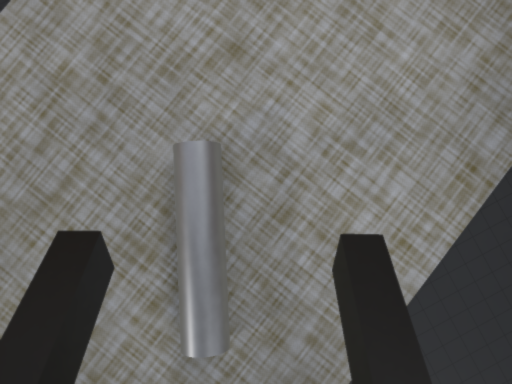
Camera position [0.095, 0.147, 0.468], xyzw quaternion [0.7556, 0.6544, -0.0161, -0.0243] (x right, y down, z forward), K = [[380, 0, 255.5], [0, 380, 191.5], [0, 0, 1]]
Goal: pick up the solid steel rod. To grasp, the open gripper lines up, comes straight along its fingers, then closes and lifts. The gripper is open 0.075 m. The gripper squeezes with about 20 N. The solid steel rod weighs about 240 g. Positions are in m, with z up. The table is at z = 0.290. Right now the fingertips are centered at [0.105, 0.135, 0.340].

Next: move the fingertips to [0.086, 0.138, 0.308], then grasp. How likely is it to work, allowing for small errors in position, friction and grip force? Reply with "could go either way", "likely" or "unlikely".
could go either way

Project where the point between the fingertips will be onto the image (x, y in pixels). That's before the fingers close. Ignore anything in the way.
[230, 196]

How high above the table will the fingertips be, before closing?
0.018 m

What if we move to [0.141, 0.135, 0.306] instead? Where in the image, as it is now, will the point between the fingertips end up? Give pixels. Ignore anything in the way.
[241, 326]

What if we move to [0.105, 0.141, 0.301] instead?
[244, 237]
